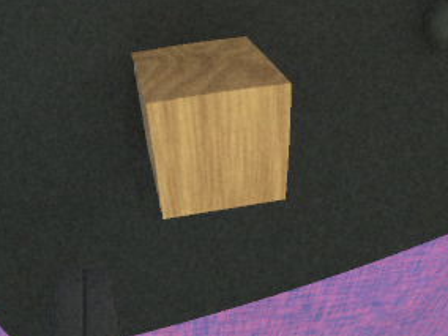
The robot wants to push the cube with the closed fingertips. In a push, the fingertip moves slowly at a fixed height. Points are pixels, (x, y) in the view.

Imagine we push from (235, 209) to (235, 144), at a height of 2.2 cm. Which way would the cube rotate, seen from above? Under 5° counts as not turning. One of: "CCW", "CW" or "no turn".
CCW
